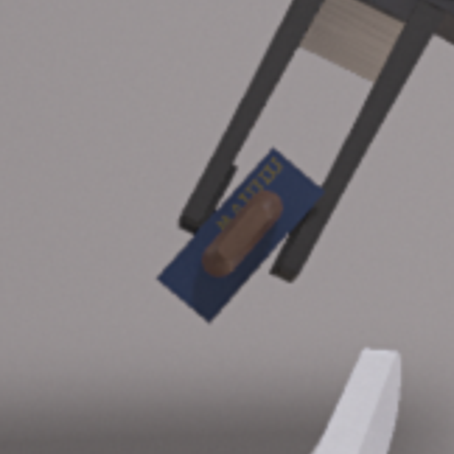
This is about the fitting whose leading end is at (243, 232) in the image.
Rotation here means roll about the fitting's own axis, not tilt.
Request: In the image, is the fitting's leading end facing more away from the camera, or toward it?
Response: Toward
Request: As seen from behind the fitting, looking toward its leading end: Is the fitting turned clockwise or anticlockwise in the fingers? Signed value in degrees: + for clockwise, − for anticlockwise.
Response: -13.2
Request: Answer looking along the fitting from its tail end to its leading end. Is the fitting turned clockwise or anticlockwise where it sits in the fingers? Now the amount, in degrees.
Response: 13.2° anticlockwise
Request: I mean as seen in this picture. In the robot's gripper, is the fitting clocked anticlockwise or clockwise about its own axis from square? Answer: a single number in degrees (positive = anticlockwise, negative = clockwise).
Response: -13.2
